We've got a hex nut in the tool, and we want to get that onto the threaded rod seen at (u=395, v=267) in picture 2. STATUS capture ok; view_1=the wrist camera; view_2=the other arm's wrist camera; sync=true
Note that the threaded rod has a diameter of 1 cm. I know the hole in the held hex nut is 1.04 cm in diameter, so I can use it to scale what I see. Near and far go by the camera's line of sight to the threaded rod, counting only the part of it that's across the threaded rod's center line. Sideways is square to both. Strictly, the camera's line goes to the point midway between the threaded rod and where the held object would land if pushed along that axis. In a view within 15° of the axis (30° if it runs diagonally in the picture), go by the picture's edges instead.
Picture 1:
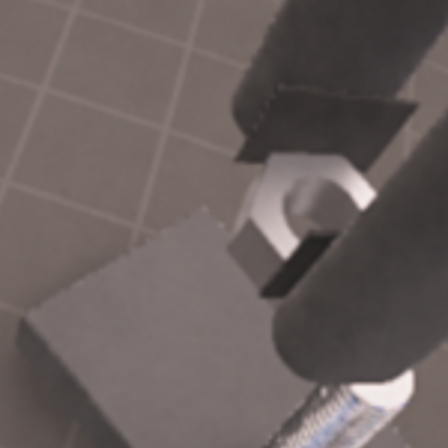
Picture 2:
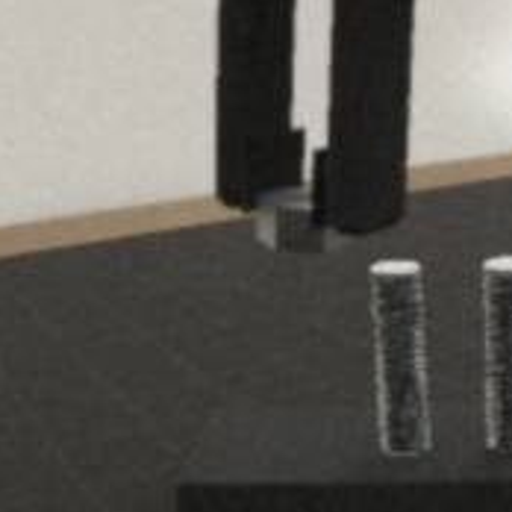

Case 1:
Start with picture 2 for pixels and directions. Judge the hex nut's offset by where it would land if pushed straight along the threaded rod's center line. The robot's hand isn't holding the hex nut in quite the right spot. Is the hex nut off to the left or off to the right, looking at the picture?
It's off to the left.
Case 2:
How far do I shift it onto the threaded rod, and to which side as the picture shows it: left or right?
16.9 mm to the right
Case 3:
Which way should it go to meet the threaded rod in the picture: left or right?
Right
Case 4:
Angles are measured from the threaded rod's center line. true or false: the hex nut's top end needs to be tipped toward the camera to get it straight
false
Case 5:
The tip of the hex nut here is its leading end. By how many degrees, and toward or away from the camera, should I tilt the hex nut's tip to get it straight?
3 degrees, toward the camera.
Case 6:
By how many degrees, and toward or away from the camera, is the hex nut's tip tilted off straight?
3 degrees, away from the camera.
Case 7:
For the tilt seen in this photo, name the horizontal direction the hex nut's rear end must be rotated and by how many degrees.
Left, 5°
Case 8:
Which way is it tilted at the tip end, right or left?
left
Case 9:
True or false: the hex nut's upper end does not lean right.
false
